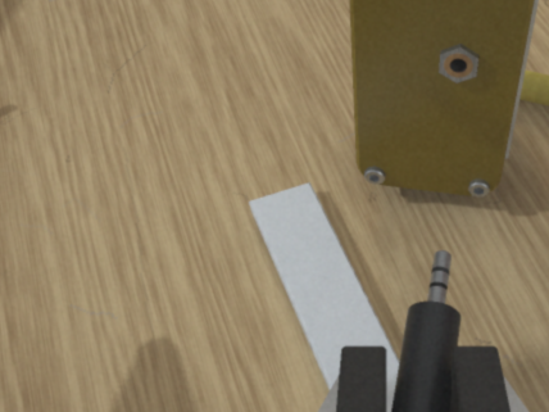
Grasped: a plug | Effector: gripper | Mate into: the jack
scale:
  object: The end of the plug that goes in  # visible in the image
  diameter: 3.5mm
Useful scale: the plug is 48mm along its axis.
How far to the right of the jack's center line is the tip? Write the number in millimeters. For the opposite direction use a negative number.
2.9
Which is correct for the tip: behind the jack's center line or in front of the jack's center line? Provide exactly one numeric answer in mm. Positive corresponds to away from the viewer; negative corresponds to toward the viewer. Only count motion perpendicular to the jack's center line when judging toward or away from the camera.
2.5
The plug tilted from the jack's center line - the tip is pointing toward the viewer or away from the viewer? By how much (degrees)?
3° toward
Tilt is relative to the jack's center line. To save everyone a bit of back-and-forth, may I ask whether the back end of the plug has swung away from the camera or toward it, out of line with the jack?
Away
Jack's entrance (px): [458, 65]
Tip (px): [443, 253]
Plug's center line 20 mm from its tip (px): [430, 343]
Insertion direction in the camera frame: [0.15, -0.84, 0.52]
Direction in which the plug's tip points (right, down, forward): [0.15, -0.87, 0.47]
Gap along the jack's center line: 52.2 mm
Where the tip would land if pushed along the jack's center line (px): [469, 76]
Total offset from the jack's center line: 3.8 mm
